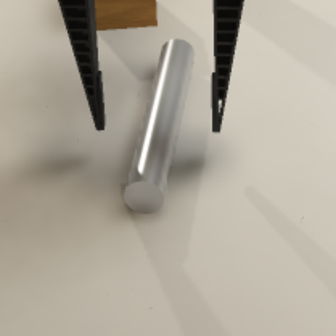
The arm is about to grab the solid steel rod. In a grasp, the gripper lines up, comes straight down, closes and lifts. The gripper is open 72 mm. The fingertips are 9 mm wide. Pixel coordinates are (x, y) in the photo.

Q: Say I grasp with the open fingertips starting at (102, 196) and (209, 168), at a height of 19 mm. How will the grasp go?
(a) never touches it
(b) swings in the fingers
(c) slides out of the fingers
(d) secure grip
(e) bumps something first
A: c
